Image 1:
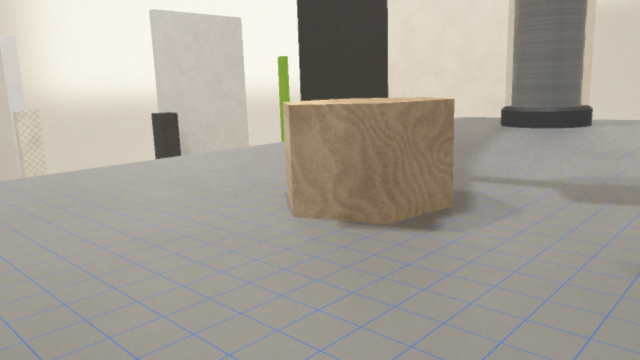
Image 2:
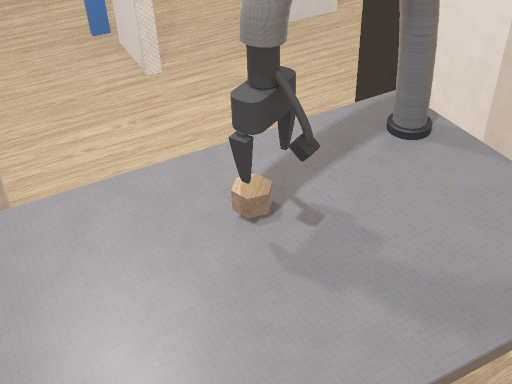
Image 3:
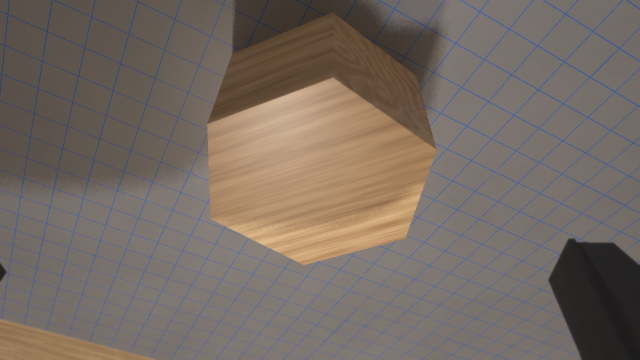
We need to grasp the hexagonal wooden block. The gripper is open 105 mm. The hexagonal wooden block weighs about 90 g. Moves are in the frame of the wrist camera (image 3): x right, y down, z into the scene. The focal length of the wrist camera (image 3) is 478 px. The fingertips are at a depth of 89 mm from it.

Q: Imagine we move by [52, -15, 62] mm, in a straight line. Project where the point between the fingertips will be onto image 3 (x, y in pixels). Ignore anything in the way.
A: [458, 176]

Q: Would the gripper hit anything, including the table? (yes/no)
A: yes

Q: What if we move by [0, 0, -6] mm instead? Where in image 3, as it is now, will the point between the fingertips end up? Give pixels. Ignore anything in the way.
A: [269, 260]

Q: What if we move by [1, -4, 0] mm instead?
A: [276, 234]

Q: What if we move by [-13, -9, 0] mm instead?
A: [203, 205]

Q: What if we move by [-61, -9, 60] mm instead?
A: [95, 194]

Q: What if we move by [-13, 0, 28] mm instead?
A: [231, 237]

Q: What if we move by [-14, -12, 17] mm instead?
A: [218, 189]
